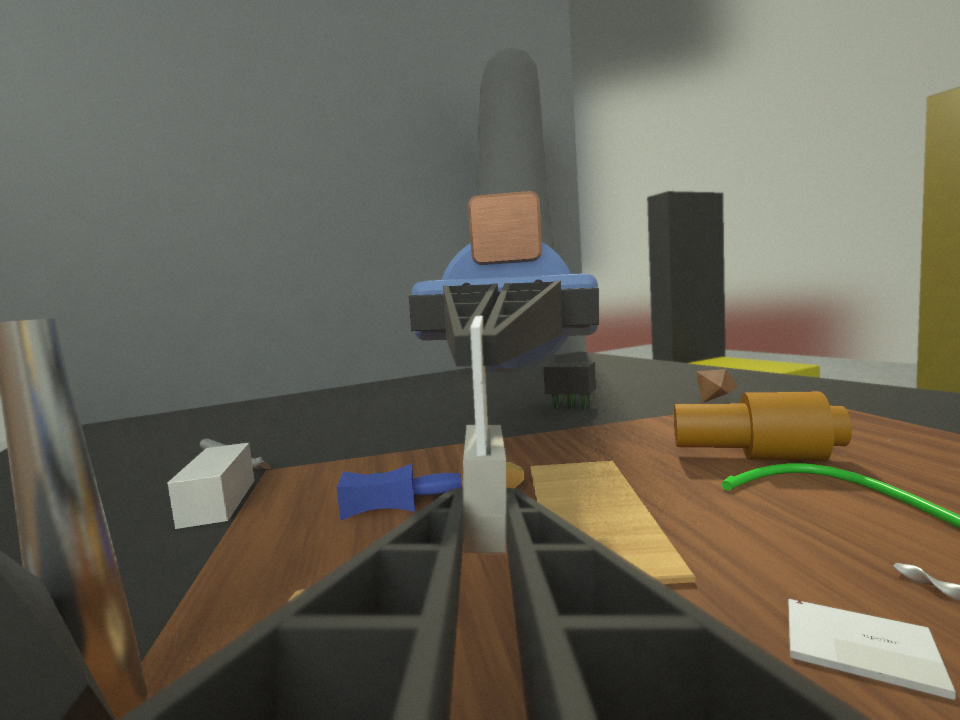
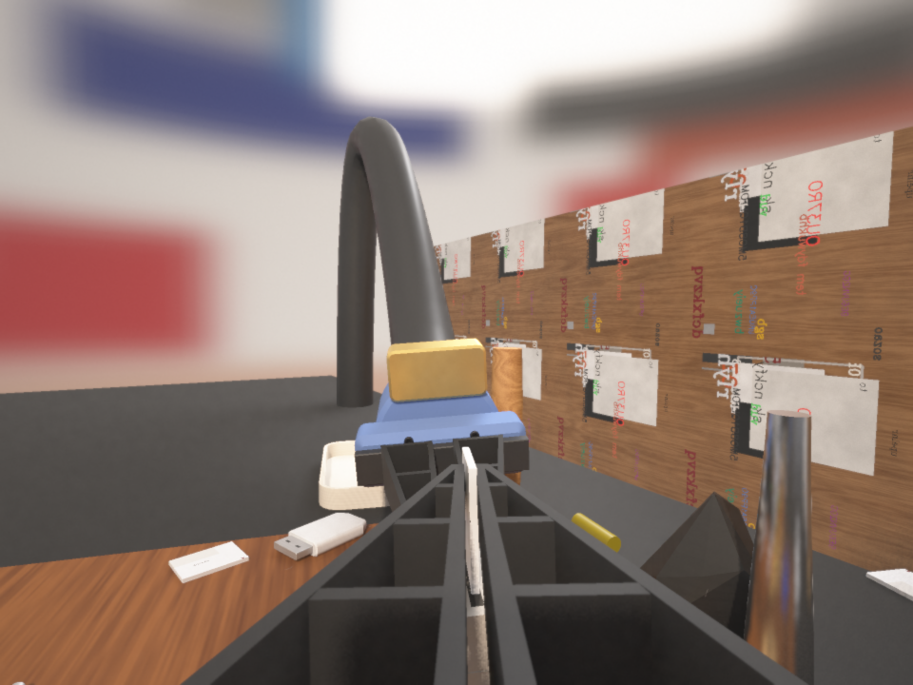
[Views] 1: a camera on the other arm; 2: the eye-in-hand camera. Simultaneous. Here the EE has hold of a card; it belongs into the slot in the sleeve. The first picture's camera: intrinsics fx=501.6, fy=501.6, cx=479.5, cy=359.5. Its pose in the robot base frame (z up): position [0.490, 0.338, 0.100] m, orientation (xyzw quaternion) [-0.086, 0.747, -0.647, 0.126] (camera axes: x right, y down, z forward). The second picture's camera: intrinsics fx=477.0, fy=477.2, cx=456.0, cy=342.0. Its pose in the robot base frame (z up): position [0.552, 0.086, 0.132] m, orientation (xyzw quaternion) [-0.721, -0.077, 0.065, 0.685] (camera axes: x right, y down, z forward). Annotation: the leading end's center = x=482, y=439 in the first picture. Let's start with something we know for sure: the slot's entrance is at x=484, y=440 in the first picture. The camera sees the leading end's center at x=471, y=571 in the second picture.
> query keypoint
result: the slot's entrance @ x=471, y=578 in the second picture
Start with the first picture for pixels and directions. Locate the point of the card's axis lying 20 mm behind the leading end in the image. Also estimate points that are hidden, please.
x=479, y=366
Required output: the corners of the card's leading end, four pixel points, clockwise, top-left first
x=480, y=425, x=487, y=425, x=485, y=456, x=477, y=456
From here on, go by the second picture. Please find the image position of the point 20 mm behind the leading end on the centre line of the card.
x=469, y=499
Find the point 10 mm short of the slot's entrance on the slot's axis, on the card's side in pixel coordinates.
x=469, y=543
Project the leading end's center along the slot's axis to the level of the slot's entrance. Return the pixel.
x=471, y=574
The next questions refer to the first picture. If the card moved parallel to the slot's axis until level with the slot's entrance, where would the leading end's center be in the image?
x=482, y=442
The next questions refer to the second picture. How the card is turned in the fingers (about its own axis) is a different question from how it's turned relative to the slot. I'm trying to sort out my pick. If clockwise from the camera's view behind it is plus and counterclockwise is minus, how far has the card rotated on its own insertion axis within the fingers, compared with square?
-4°
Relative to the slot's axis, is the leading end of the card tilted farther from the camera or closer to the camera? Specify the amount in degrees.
3° closer
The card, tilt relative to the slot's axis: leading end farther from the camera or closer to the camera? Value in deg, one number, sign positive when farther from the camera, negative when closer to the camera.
-3
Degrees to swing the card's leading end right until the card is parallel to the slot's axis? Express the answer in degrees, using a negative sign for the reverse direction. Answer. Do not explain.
+2
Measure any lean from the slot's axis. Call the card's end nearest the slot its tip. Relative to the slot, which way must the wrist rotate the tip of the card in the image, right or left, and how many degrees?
Right, 2 degrees
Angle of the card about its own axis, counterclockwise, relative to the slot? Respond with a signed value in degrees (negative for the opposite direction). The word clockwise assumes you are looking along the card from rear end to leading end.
-2
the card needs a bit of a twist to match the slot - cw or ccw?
ccw
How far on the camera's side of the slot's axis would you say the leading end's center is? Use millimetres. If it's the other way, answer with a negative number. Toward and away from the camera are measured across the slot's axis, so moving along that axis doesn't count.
-2.0
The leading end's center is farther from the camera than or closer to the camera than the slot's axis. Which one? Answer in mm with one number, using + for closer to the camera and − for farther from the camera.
-2.0
